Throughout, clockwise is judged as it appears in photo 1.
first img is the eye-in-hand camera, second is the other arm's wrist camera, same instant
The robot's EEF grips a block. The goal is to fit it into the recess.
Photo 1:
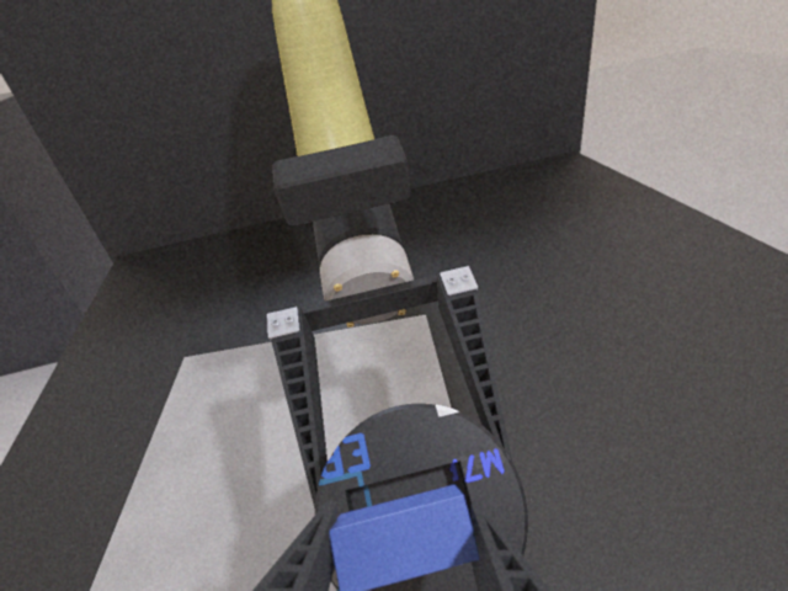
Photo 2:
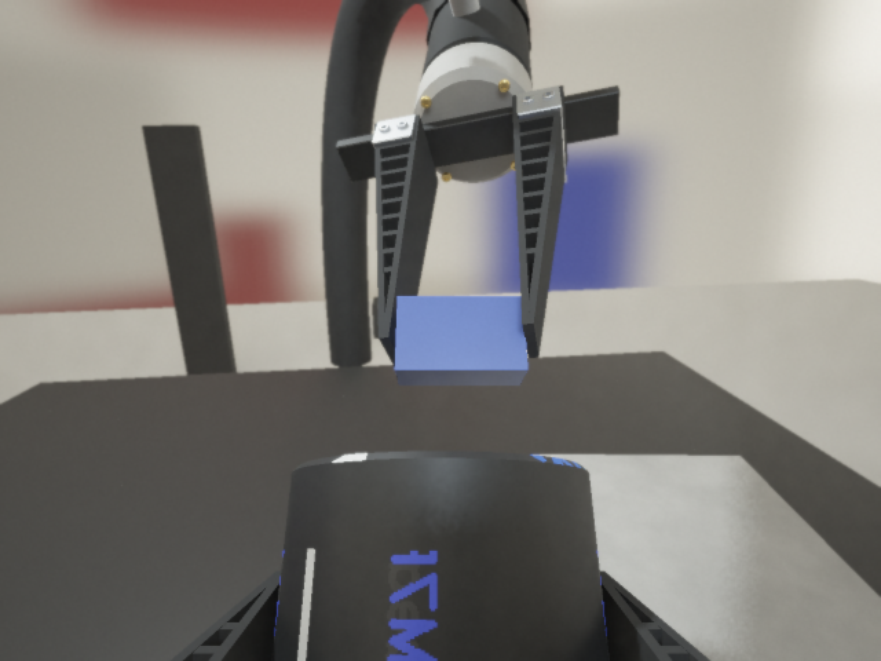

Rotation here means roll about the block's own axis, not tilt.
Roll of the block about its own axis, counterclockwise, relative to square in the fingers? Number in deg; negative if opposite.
15
